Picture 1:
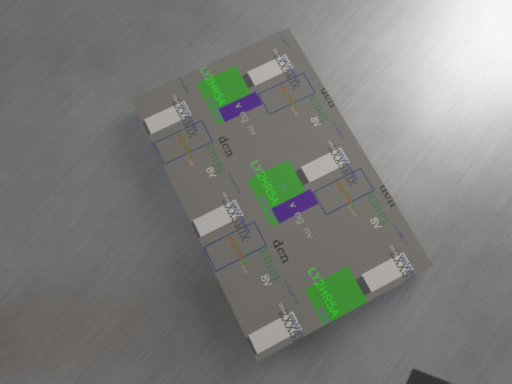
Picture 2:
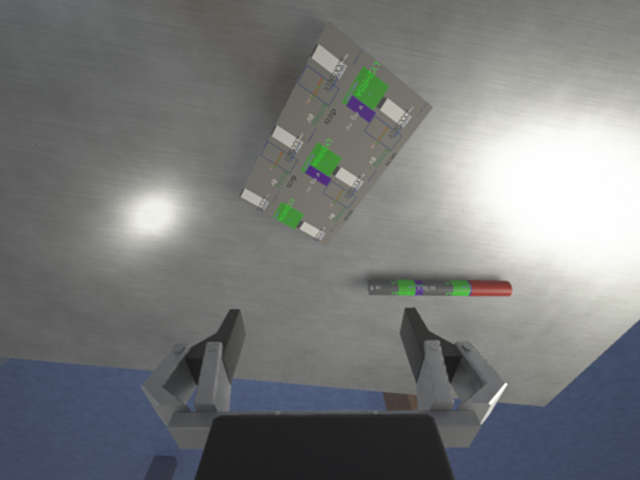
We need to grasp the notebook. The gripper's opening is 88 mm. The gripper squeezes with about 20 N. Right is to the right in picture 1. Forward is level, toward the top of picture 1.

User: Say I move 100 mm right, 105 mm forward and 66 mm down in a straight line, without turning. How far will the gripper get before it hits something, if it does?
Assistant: All the way
